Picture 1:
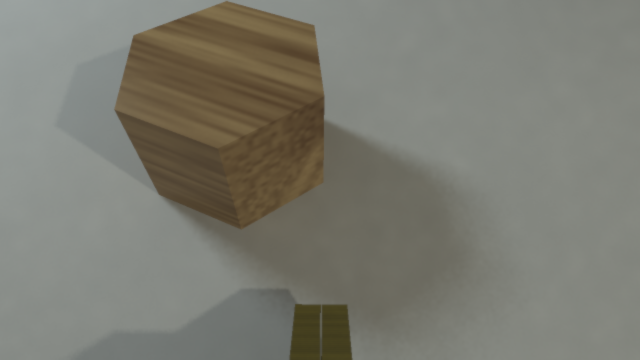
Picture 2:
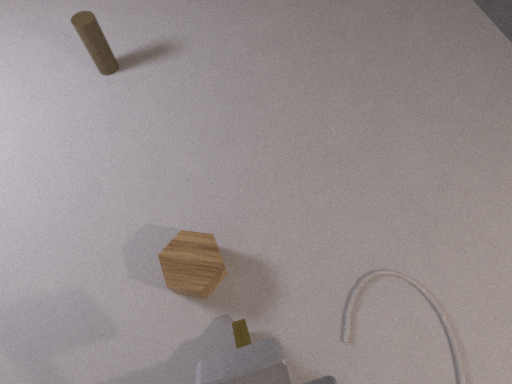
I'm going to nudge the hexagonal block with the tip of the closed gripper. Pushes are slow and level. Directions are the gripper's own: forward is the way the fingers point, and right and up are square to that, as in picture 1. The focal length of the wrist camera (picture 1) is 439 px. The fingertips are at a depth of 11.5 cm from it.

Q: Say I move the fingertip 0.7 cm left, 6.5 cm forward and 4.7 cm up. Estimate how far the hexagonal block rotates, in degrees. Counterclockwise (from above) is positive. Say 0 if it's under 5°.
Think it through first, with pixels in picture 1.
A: The push goes from (321, 335) to (303, 115).
In picture 1, it goes mostly up.
The center of mass is at (233, 113). Projected to the push's height, it's at (239, 136).
The push's line passes right of the center of mass.
Pushing up, right of the center of mass, turns it counterclockwise.
Answer: 40
